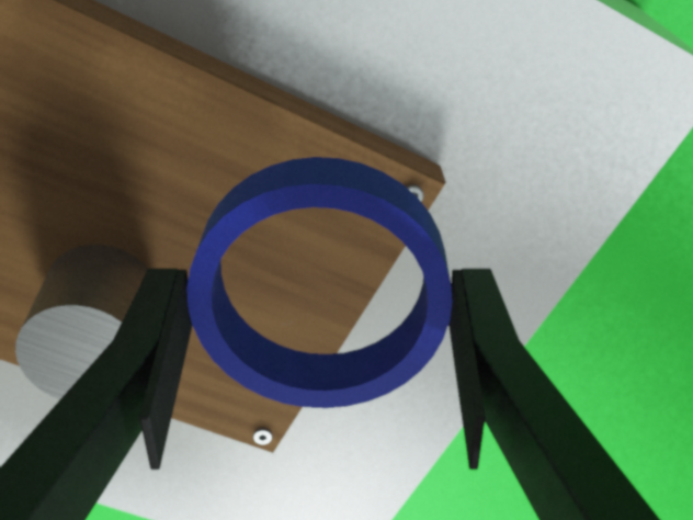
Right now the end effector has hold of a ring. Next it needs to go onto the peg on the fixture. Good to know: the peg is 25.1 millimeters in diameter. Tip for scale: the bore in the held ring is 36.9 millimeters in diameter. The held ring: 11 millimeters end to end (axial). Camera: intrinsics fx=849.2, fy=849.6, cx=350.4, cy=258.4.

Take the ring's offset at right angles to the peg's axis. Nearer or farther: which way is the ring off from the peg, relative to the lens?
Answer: Nearer
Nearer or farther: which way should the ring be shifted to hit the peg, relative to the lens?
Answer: Farther
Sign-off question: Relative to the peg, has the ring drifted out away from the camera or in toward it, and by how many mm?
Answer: In toward the camera, 36 mm
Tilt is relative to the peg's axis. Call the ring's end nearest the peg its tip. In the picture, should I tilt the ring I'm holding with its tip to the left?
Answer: Yes
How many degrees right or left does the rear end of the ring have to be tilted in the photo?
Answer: 4° right.
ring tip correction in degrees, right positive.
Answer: -4
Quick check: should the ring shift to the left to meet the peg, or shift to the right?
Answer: It should shift to the left.
